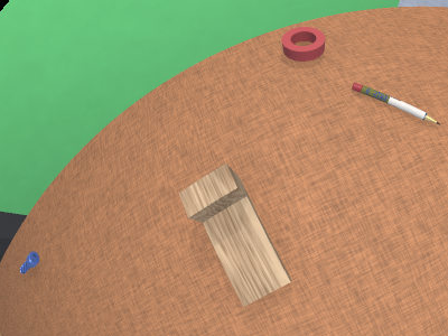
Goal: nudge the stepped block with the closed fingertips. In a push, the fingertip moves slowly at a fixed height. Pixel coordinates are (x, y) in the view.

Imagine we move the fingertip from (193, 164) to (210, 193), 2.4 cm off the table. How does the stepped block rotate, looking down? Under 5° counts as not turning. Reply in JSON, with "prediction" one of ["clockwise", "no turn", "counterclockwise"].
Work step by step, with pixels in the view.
In the view, it goes mostly down.
The center of mass is at (231, 225).
The push's line passes through the center of mass.
Pushing down, through the center of mass, slides it with almost no turn.
Answer: {"prediction": "no turn"}
